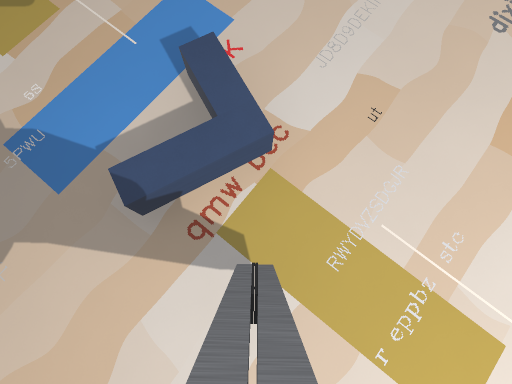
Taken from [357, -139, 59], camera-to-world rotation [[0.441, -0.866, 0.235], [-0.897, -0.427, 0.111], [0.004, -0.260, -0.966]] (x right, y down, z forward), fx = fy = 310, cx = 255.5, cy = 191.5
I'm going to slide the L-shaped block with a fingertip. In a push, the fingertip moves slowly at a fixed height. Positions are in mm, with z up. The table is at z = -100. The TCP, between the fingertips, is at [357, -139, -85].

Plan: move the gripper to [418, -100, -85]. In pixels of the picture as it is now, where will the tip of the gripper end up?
[238, 130]

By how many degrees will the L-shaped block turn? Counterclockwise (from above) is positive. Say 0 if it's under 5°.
18

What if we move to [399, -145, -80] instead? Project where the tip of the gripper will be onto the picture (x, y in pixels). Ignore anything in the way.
[305, 197]

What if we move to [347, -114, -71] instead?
[187, 270]

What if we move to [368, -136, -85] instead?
[258, 249]

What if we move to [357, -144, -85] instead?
[263, 280]
